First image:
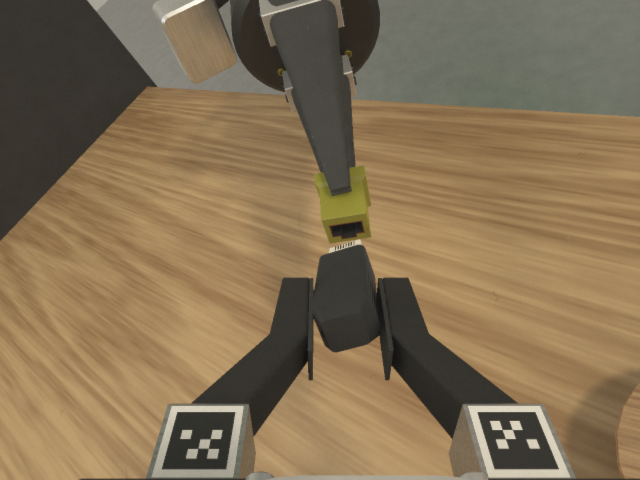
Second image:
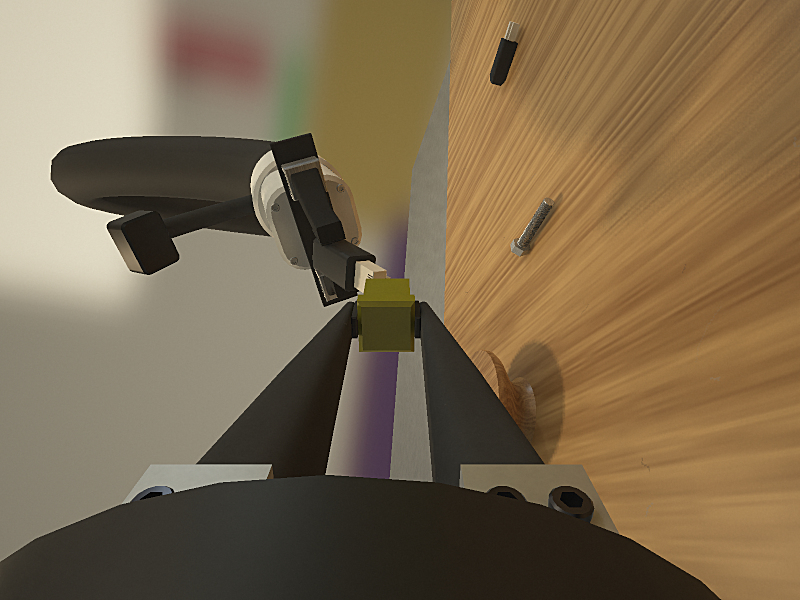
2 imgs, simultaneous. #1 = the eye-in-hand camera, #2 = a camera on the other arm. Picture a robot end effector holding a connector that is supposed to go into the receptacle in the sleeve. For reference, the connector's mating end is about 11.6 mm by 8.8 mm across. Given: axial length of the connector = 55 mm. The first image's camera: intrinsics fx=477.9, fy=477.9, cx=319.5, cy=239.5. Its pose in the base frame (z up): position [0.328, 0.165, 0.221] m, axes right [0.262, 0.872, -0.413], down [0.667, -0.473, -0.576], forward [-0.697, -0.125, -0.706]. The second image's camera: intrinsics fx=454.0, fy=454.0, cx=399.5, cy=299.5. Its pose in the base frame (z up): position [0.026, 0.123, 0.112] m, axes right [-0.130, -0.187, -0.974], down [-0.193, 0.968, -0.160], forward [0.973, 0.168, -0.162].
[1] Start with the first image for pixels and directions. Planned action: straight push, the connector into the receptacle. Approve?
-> Not yet. Tilt the connector's back end 2° right and 34° away from the camera, pivoting on its tip. Roll it 8° clockwise, as seen from its back end. Move the connector 4.0 mm away from the camera. Then slide it straight in.

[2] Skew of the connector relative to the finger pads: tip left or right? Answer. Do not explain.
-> right
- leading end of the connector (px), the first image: (347,251)
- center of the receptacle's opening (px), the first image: (347,229)
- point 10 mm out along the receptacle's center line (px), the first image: (348,250)
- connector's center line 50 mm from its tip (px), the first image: (345,322)
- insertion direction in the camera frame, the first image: [-0.04, -0.81, 0.58]
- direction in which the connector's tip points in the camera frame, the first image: [0.06, -0.36, 0.93]
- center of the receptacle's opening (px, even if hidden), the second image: (387,298)
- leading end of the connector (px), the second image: (379,284)
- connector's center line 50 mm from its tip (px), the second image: (326,252)
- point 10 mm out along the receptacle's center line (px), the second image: (388,287)
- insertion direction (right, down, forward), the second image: [0.00, 0.44, -0.90]
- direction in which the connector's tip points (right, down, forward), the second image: [0.56, 0.35, -0.75]
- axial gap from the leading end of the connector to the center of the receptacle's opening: 13.1 mm
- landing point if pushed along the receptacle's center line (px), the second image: (377,298)
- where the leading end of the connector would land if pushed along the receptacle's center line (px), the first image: (345,223)

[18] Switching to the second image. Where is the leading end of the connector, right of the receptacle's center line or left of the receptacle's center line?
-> left

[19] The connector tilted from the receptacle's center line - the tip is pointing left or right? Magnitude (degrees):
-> right, 34°

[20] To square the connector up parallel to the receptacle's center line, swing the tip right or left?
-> left

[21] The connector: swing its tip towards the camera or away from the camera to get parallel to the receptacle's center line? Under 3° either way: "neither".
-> away
